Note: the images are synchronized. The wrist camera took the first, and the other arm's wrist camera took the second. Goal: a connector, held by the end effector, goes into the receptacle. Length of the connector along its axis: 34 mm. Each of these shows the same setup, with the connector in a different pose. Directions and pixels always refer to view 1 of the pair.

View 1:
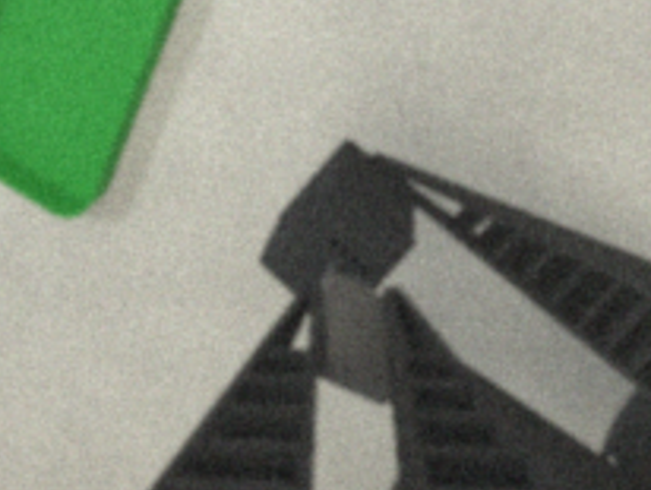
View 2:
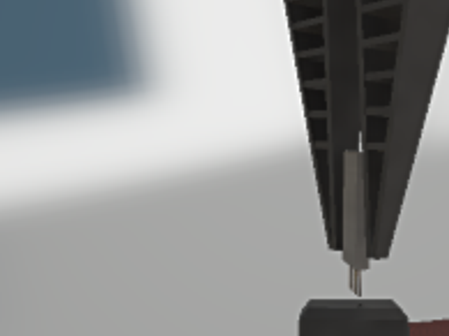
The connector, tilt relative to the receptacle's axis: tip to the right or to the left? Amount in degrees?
left, 7°
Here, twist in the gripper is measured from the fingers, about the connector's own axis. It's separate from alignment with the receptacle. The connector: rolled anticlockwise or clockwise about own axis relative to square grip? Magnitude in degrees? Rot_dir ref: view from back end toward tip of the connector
clockwise, 24°
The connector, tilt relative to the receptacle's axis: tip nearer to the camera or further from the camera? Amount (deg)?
nearer, 3°
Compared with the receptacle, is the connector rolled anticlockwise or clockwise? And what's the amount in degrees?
anticlockwise, 15°
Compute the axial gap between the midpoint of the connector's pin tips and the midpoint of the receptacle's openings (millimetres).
3 mm

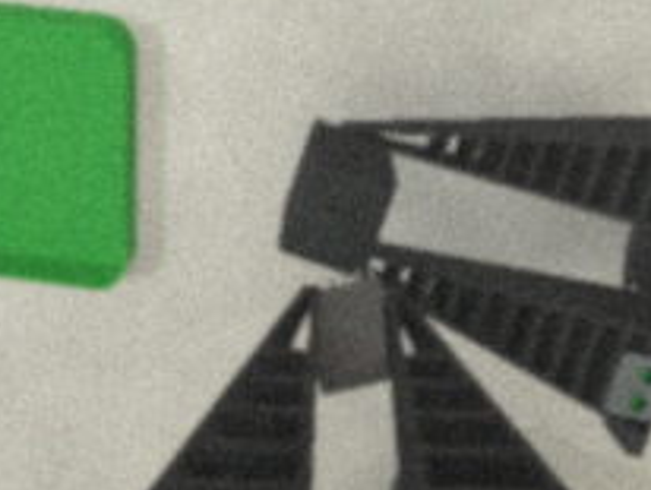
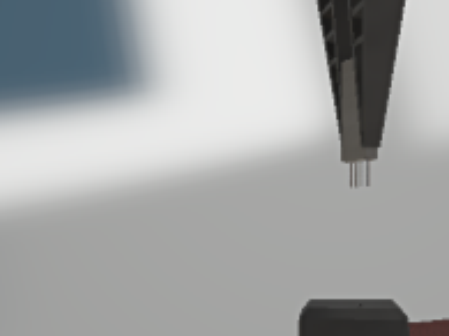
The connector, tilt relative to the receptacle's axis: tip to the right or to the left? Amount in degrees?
0°
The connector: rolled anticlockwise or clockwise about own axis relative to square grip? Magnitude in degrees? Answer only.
anticlockwise, 15°
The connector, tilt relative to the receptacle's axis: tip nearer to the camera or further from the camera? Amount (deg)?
0°
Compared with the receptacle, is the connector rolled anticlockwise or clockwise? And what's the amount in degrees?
anticlockwise, 33°
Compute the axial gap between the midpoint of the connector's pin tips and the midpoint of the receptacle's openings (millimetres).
28 mm

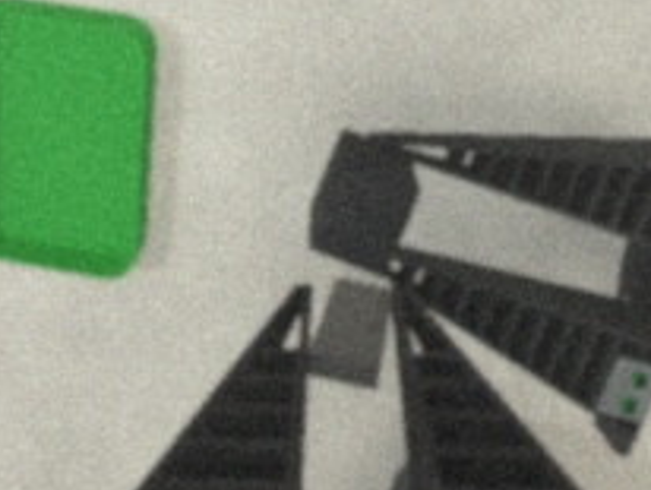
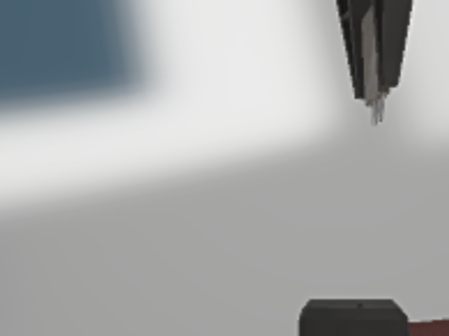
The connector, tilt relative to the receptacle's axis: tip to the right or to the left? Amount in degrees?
right, 9°
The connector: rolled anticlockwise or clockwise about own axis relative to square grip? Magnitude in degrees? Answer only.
clockwise, 6°
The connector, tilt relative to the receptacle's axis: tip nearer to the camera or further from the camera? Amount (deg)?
further, 3°
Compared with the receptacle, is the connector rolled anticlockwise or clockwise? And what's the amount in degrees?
anticlockwise, 15°
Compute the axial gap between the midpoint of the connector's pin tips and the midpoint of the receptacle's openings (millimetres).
46 mm

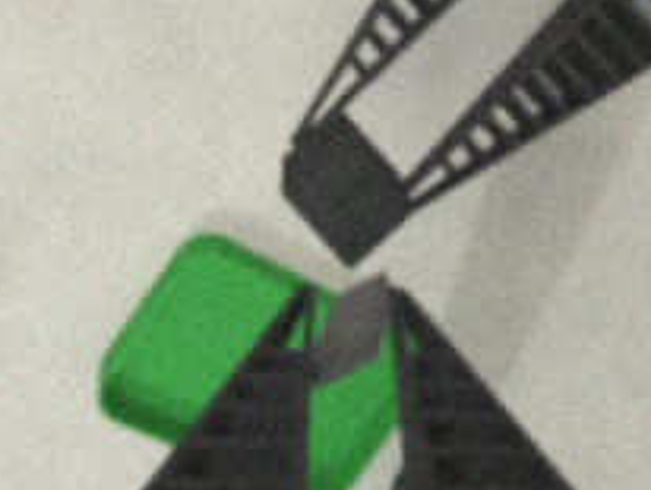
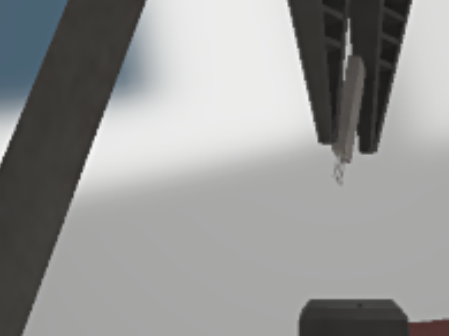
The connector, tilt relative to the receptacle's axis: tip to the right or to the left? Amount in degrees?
right, 11°
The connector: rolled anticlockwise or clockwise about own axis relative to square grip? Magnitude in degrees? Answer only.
anticlockwise, 32°
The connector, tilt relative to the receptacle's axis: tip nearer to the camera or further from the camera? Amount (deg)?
further, 5°
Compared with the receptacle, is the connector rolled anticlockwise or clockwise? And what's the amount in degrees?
clockwise, 11°
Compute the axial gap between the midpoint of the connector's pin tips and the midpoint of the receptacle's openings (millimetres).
30 mm
